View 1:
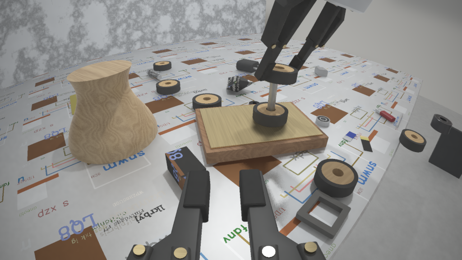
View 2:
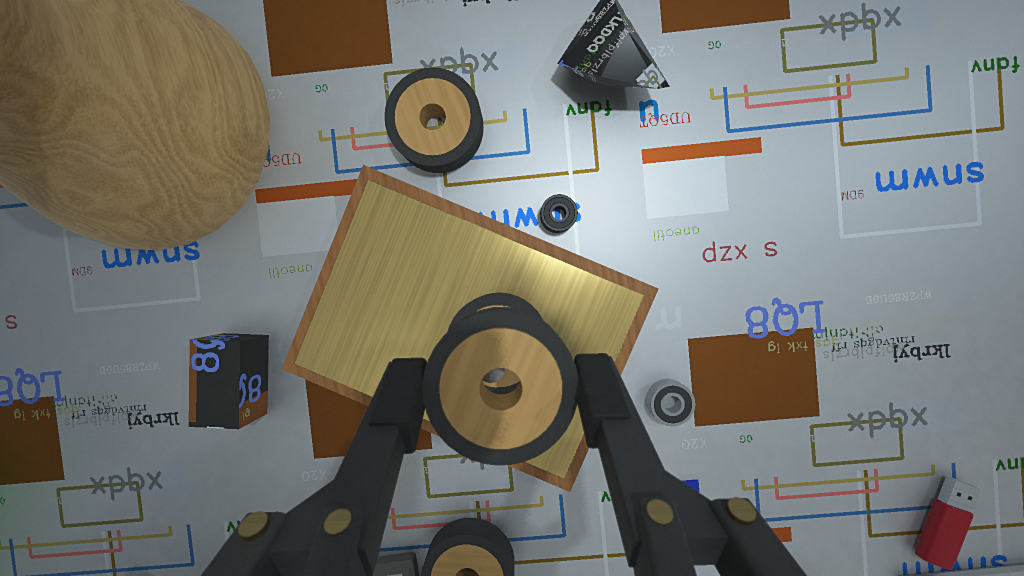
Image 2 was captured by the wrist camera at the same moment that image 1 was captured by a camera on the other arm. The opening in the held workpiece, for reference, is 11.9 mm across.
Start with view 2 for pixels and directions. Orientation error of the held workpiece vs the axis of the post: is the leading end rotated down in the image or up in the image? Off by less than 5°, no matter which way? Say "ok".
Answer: ok
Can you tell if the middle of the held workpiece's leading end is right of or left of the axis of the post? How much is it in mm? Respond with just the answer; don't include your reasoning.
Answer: 3.6 mm right
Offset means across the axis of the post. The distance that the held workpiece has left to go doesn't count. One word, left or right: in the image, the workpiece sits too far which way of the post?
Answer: right
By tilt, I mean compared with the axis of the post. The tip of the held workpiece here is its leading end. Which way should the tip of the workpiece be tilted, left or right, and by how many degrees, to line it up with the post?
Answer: Right, 2 degrees
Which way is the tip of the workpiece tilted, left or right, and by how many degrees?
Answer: Left, 2 degrees
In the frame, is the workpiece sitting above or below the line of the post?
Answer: Below
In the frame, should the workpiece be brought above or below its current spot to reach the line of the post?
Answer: Above
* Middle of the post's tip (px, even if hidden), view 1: (274, 79)
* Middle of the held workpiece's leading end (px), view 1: (277, 78)
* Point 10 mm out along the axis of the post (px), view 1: (275, 71)
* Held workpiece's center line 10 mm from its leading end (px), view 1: (279, 70)
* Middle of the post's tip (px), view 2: (490, 368)
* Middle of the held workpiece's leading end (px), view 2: (501, 375)
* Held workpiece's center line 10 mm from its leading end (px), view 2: (501, 385)
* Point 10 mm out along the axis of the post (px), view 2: (487, 376)
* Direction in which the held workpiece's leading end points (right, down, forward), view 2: [-0.02, -0.05, 1.00]
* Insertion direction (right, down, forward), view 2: [0.02, -0.03, 1.00]
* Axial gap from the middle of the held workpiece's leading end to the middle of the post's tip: 1.1 mm
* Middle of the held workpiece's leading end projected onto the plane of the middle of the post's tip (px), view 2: (501, 374)
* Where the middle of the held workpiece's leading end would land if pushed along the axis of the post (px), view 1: (277, 79)
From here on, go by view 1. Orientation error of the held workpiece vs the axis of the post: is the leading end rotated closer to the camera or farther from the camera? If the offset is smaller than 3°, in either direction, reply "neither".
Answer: neither
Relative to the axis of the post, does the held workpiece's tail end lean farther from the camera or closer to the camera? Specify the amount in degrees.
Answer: 1° farther
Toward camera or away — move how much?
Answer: 1.3 mm toward the camera.
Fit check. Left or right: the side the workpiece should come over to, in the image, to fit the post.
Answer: Left
